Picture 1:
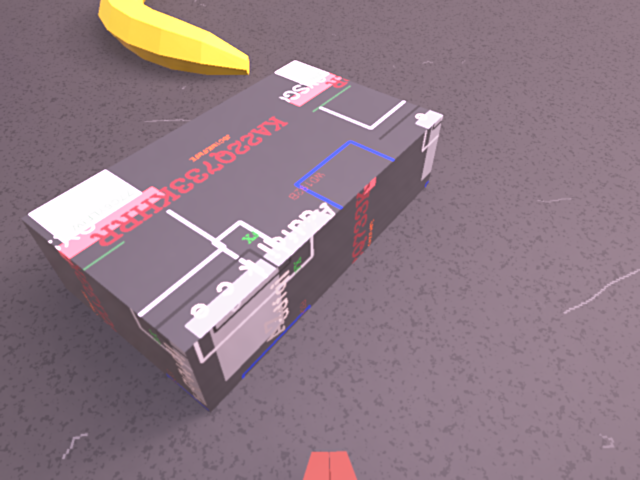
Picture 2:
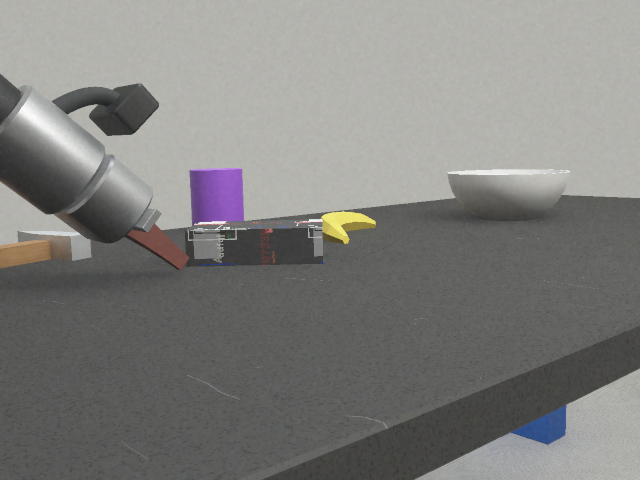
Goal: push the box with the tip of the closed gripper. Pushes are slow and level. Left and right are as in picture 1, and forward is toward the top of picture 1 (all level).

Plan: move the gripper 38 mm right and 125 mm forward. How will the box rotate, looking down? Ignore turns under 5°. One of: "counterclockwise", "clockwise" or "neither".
counterclockwise
